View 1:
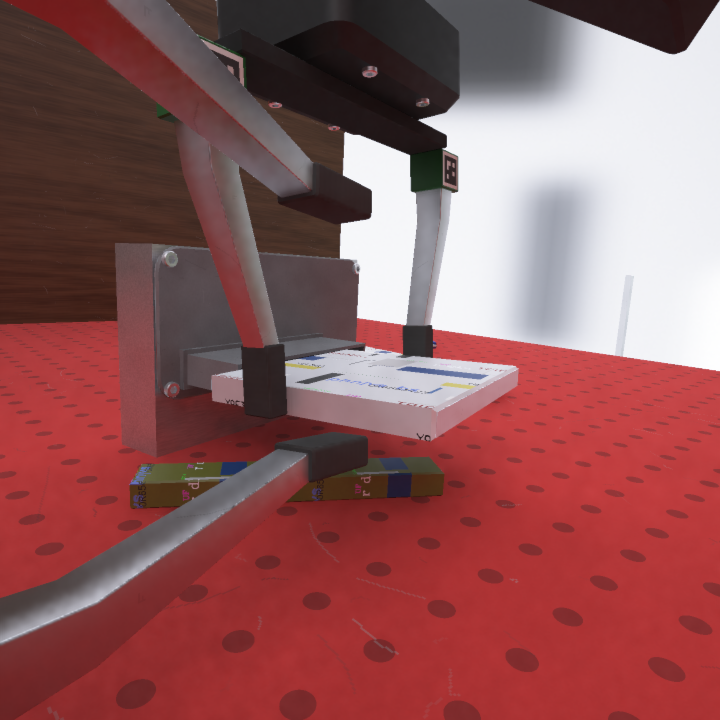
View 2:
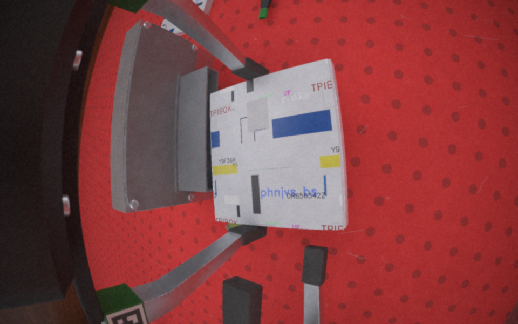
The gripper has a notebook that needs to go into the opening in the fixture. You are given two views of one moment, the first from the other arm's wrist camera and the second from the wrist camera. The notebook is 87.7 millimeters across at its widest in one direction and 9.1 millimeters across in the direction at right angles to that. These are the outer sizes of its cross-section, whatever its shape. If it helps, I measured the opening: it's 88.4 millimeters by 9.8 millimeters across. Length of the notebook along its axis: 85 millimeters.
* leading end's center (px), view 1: (288, 370)
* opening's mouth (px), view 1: (311, 365)
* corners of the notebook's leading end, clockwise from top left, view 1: (210, 377), (343, 351), (343, 365), (210, 397)
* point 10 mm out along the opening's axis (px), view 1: (328, 368)
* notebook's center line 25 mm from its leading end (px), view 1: (337, 377)
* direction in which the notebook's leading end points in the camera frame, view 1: [-0.86, -0.09, 0.51]
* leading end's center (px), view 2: (215, 156)
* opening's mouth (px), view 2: (211, 126)
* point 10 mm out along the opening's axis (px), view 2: (222, 124)
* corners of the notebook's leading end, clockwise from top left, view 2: (210, 95), (216, 97), (222, 218), (215, 219)
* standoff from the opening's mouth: 4.5 mm
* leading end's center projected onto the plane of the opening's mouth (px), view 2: (210, 156)
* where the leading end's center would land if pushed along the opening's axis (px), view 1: (280, 369)
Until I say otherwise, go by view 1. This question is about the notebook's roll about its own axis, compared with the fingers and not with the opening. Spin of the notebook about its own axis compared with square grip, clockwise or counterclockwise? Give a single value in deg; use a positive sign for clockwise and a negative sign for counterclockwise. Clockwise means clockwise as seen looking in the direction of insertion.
0
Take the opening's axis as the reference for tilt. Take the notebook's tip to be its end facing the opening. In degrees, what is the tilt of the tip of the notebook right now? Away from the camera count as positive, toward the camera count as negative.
-2°
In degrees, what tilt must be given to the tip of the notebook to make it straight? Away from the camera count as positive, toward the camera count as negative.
+2°
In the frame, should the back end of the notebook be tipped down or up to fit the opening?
down
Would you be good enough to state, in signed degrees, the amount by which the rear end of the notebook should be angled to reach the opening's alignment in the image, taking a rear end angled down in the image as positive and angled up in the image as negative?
+3°
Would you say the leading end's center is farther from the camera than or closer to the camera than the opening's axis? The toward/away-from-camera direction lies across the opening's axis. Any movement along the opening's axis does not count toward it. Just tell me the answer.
closer
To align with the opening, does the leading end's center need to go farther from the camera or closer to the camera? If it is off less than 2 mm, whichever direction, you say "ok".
farther
